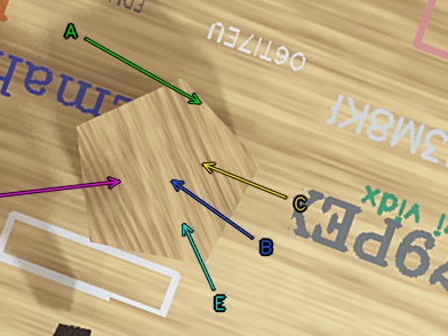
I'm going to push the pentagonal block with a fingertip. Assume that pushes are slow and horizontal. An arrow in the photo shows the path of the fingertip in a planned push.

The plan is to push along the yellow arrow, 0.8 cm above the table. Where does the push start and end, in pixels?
From (285, 197) to (204, 164)

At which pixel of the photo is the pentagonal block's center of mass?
(161, 172)

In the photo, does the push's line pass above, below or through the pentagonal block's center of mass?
Above it

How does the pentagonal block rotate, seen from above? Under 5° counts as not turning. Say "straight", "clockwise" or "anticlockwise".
anticlockwise
